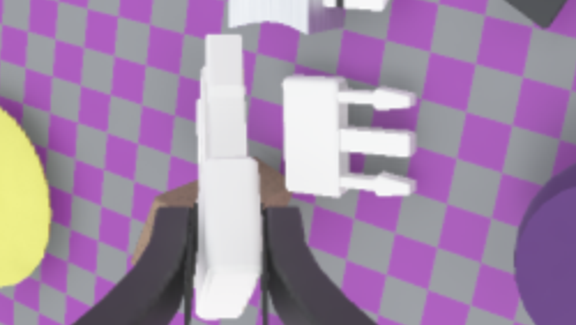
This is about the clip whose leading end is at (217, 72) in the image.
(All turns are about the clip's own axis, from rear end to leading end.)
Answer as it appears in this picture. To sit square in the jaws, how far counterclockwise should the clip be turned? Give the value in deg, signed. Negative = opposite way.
6
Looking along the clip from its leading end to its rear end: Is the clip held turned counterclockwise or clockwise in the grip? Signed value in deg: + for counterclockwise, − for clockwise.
6
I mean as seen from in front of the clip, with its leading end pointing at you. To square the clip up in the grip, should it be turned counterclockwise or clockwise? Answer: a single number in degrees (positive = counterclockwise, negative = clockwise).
-6
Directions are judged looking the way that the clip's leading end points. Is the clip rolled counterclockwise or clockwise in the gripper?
Clockwise
